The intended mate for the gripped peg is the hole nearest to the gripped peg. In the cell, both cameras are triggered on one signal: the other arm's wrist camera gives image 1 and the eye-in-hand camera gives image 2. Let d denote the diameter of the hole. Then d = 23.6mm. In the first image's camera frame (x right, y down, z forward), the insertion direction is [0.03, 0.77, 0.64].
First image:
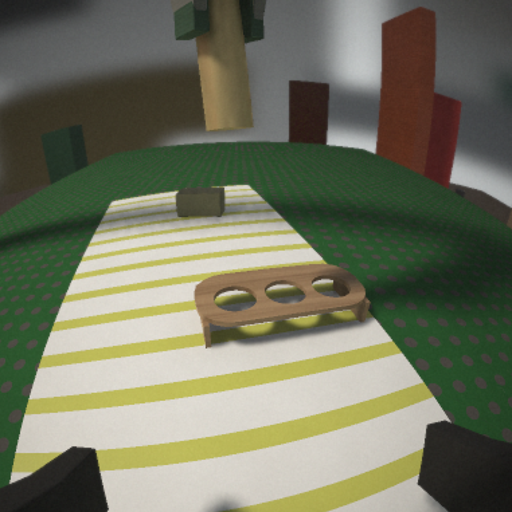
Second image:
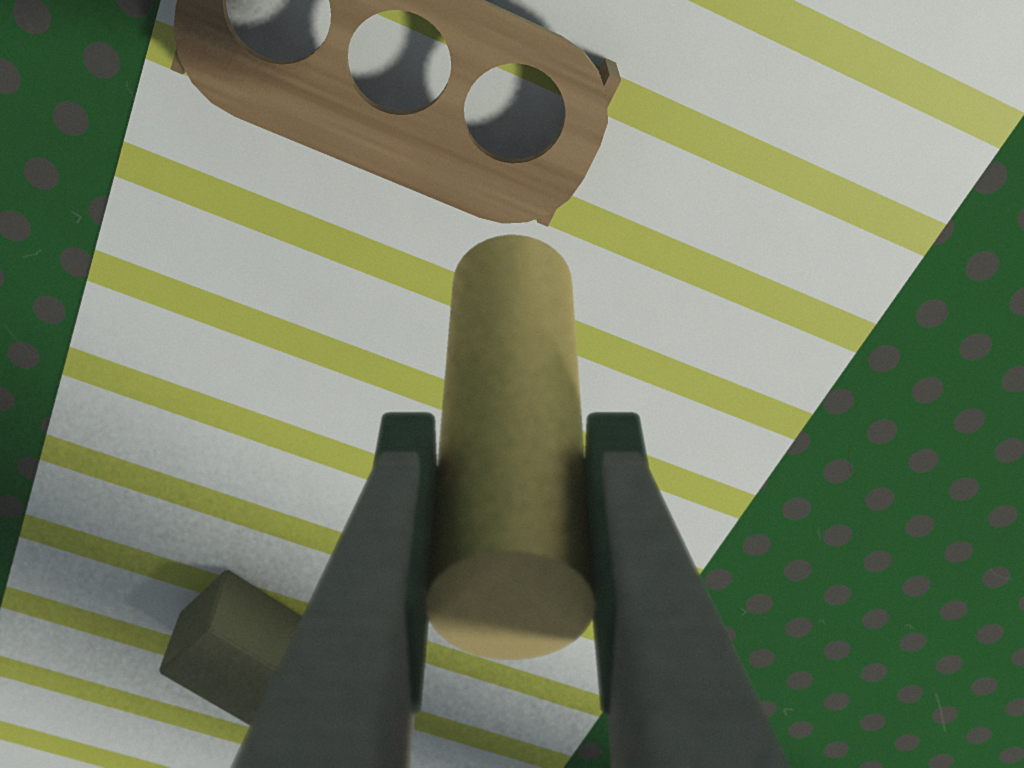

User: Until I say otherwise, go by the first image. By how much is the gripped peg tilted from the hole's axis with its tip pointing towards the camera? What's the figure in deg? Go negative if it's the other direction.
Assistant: 6

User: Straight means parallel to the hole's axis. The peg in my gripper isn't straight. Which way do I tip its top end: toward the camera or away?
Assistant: Toward the camera.

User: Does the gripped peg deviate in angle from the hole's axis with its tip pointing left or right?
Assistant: right

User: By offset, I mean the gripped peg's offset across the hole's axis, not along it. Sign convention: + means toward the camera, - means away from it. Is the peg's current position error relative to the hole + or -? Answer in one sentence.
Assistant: The error is -.

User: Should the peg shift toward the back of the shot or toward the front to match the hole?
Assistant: Toward the front
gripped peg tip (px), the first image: [230, 128]
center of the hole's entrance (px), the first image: [235, 298]
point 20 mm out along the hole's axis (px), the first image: [234, 265]
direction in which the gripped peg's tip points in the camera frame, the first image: [0.10, 0.83, 0.55]
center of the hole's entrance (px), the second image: [514, 114]
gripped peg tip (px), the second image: [512, 286]
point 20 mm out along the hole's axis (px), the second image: [514, 143]
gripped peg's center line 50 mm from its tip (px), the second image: [510, 505]
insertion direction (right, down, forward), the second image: [0.00, -0.53, 0.85]
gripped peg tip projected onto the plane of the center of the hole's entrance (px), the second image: [512, 118]
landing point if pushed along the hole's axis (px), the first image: [235, 296]
